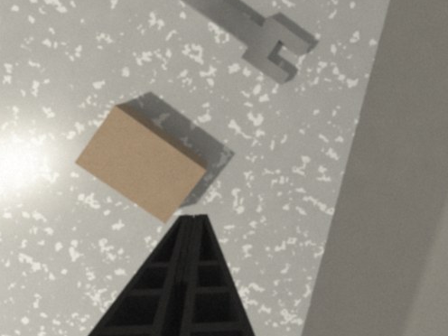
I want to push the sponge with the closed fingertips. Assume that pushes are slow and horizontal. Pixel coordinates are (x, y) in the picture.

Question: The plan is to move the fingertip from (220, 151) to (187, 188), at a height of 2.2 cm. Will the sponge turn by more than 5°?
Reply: Yes.
